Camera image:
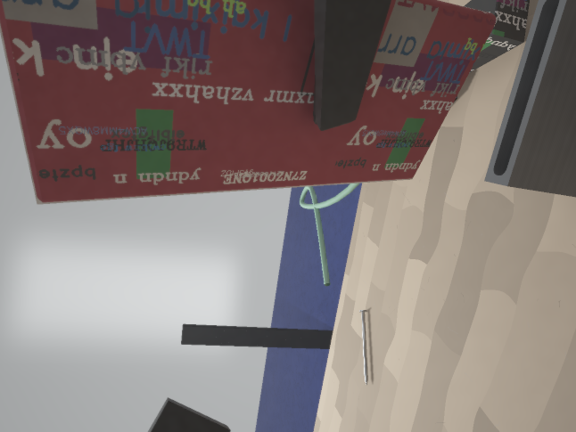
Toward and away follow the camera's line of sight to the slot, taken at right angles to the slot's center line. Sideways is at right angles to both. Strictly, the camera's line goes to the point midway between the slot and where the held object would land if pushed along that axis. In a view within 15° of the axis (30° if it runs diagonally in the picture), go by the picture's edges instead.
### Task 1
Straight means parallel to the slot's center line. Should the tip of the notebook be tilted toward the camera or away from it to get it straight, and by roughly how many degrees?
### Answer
Toward the camera, 19.2°
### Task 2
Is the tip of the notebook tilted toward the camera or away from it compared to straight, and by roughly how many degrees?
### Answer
Away from the camera, 19.2°
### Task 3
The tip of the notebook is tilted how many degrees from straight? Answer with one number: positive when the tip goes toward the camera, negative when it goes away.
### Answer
-19.2°
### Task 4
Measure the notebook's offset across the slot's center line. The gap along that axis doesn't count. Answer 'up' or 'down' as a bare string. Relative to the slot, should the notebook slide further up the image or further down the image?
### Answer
up
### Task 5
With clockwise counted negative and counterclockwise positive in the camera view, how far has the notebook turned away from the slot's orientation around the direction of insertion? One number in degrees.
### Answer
-26.3°
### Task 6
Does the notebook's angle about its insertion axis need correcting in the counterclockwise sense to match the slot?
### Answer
Yes.
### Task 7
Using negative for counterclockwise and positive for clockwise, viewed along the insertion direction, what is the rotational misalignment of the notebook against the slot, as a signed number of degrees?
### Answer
+26.3°
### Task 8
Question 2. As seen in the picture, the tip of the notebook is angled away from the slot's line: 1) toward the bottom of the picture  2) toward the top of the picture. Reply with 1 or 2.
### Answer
2
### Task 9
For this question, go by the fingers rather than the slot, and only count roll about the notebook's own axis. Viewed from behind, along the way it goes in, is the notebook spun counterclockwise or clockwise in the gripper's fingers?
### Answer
counterclockwise
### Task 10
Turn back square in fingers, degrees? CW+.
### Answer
+14.0°
